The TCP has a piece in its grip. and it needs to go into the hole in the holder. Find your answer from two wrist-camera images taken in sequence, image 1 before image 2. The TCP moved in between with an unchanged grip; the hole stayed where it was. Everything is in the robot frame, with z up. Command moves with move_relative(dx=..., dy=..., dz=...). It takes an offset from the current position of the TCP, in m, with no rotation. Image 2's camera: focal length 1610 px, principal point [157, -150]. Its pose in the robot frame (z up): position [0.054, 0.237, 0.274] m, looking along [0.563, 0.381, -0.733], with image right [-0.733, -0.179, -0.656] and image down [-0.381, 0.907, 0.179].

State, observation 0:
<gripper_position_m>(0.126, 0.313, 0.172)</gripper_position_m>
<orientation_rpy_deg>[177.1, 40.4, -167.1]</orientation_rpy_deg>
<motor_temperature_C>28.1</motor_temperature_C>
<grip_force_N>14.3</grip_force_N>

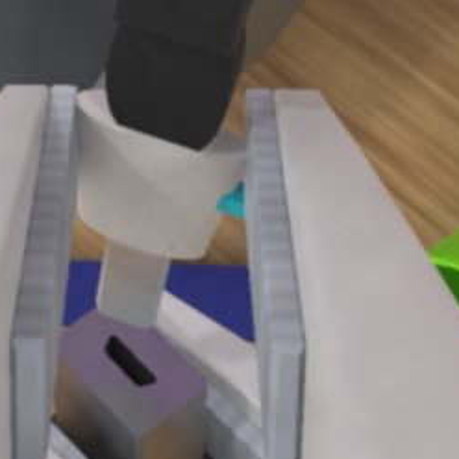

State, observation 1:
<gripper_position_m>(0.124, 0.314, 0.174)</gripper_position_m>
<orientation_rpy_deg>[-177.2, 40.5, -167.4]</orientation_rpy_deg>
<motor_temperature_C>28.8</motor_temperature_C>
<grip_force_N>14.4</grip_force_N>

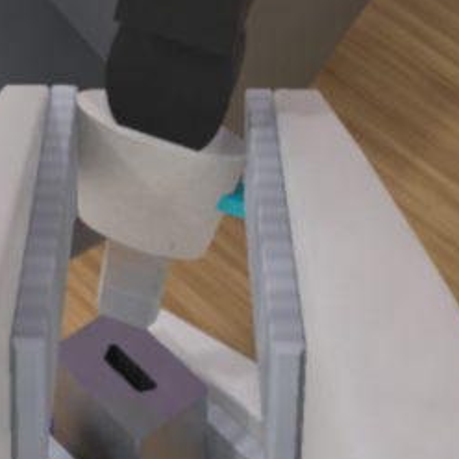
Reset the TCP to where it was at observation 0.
move_relative(dx=0.002, dy=-0.001, dz=-0.002)
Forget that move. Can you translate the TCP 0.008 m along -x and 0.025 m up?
move_relative(dx=-0.008, dy=0.000, dz=0.025)
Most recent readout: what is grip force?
14.4 N
